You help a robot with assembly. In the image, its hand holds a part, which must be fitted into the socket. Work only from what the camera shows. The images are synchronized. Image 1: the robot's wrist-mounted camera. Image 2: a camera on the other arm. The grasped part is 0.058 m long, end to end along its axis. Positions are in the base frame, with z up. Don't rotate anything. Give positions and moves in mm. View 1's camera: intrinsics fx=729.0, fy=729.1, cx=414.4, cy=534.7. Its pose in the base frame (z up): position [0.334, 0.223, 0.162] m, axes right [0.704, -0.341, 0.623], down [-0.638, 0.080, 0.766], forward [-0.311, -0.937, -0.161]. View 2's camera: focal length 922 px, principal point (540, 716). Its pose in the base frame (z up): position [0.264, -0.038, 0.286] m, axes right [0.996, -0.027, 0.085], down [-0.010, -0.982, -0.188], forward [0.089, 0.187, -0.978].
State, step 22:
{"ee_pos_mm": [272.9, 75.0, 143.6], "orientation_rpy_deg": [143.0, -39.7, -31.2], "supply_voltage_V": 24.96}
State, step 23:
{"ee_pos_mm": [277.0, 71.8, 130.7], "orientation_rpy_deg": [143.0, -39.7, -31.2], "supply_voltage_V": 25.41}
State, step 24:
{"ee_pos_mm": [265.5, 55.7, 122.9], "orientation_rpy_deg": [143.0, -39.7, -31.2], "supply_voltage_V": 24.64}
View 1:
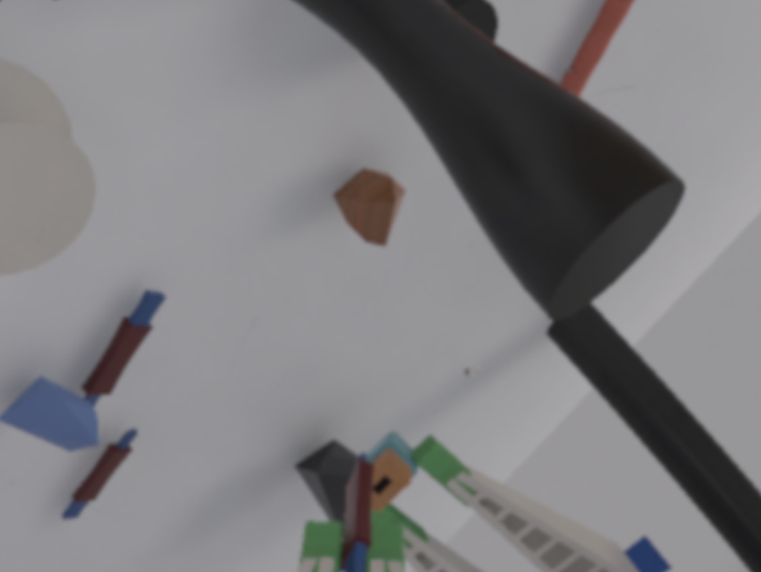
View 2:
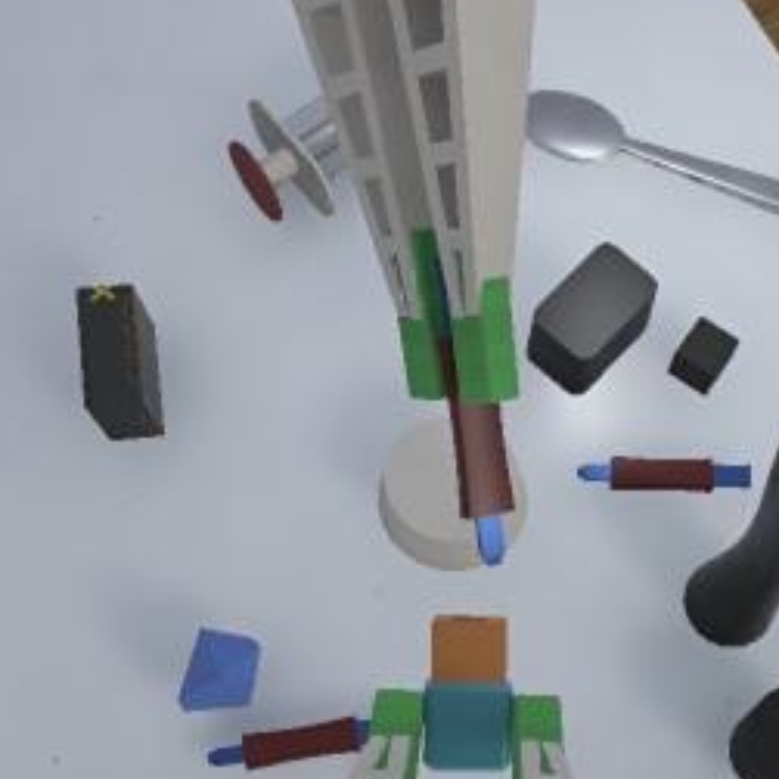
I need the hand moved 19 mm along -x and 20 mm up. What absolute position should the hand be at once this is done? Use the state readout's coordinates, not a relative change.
[246.5, 55.7, 142.9]
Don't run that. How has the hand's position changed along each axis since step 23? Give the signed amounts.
[-11.5, -16.1, -7.8]
